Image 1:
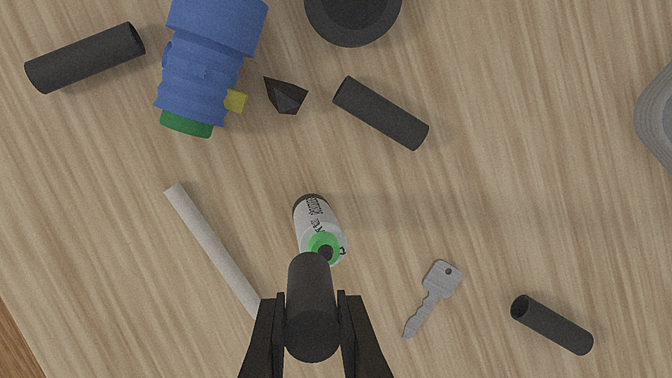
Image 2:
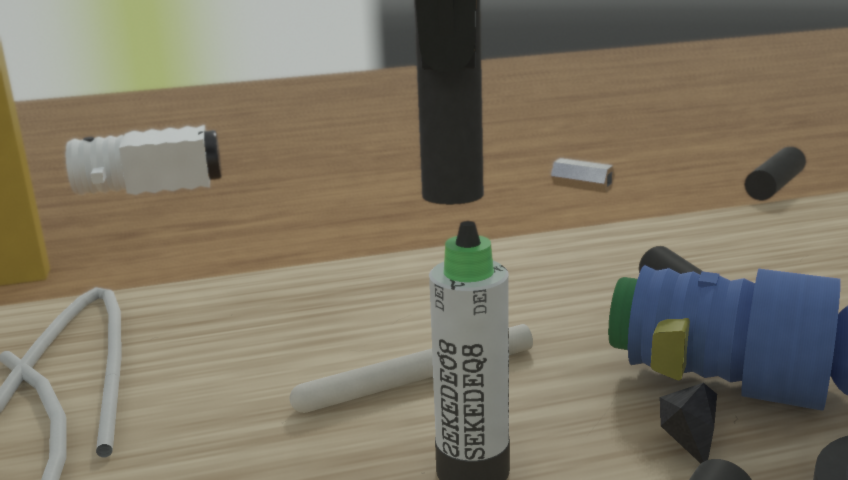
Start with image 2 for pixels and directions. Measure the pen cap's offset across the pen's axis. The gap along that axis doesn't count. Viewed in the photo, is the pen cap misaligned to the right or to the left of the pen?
Left

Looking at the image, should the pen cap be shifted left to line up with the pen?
No

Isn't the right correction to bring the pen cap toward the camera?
Yes

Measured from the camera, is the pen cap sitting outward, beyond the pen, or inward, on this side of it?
Outward

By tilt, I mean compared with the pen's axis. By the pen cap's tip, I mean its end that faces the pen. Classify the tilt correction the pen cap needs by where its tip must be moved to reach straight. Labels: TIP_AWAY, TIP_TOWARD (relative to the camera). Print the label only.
TIP_AWAY

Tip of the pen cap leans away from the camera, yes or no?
No
